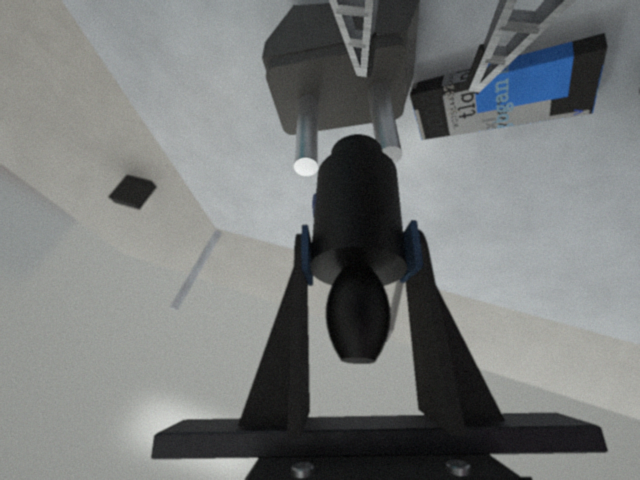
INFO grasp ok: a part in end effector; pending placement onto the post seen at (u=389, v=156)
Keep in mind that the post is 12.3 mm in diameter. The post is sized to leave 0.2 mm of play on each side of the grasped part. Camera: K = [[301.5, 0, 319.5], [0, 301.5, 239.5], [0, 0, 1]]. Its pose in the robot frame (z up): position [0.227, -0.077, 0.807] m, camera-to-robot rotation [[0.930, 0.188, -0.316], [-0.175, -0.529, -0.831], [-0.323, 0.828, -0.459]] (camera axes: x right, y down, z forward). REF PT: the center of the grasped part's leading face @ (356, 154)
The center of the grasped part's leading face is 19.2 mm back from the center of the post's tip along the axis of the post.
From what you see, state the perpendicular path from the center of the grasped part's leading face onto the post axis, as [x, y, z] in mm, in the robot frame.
[15.3, -21.2, -5.3]

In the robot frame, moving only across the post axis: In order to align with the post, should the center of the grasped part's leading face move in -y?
Yes

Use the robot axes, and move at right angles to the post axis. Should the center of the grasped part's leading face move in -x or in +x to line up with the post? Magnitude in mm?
15 mm +x

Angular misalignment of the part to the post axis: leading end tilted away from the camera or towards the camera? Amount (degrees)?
0 deg

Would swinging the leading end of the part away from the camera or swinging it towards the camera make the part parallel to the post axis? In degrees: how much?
0 deg

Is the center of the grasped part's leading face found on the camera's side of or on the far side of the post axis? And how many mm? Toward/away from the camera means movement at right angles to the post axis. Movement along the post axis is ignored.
22 mm to the camera's side

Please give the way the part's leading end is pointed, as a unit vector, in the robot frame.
[-0.27, 0.01, -0.96]

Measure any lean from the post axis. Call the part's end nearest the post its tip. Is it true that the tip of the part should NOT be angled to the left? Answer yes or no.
no

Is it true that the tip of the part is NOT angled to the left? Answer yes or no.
yes

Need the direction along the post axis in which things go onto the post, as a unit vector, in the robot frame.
[-0.33, 0.00, -0.94]
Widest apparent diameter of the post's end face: 26 px
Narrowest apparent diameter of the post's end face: 18 px
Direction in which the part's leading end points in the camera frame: [0.06, -0.85, 0.52]
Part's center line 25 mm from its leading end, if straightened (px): (360, 201)
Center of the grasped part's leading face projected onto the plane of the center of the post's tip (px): (353, 125)
